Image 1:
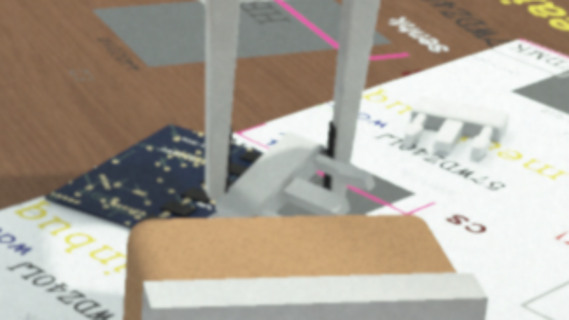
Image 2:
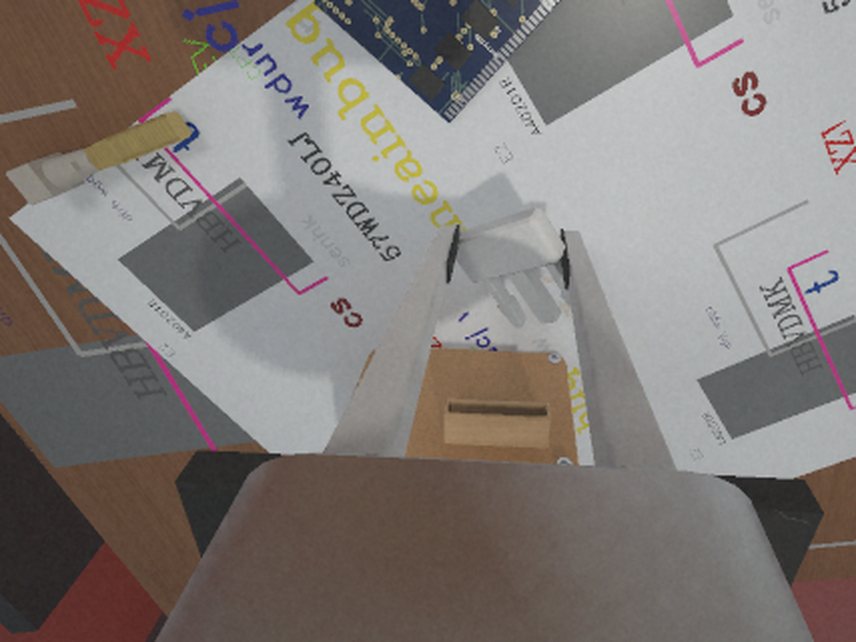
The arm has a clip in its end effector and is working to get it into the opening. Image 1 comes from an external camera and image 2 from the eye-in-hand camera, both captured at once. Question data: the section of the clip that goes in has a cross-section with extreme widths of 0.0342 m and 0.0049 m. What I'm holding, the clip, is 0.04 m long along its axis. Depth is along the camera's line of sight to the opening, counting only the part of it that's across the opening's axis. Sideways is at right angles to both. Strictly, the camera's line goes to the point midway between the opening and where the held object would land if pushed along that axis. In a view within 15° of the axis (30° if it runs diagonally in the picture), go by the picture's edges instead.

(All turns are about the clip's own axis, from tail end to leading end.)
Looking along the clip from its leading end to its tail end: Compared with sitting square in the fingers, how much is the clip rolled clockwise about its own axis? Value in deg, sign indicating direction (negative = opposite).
-29

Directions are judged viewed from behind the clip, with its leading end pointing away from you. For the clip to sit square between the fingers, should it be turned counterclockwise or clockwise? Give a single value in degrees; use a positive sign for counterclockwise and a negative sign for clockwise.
+29

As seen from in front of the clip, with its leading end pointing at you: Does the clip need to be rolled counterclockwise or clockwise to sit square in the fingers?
Clockwise

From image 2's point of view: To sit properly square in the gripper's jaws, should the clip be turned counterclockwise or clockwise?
Counterclockwise
